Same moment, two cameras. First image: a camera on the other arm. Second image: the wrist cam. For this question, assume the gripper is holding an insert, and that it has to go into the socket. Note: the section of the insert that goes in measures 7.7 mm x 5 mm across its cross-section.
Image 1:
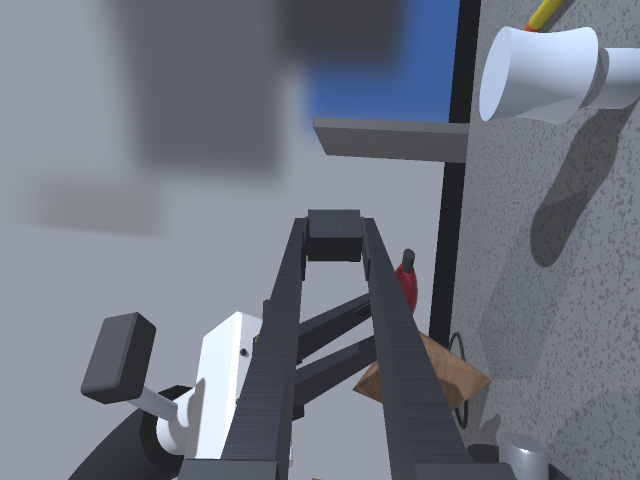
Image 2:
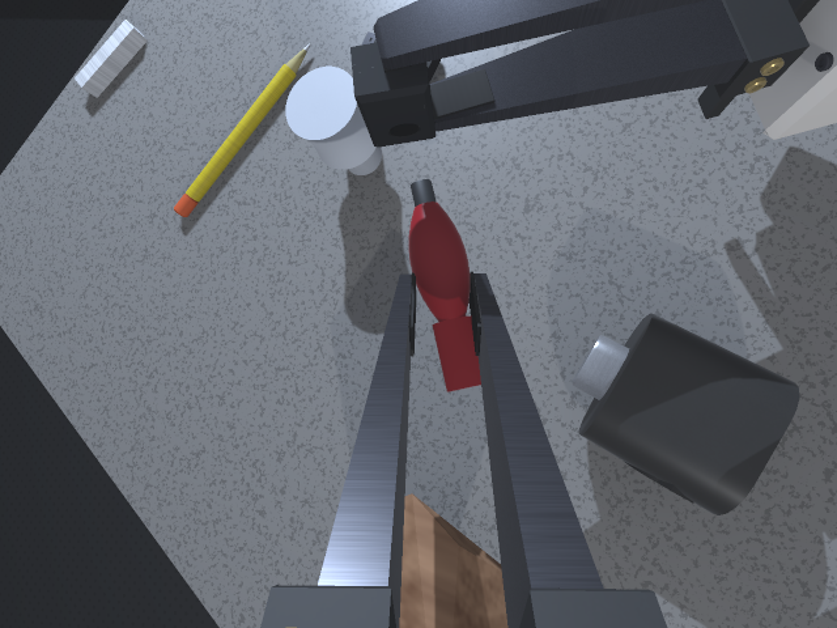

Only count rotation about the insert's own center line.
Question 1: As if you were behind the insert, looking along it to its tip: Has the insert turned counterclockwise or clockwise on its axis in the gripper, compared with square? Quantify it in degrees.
1.2° counterclockwise
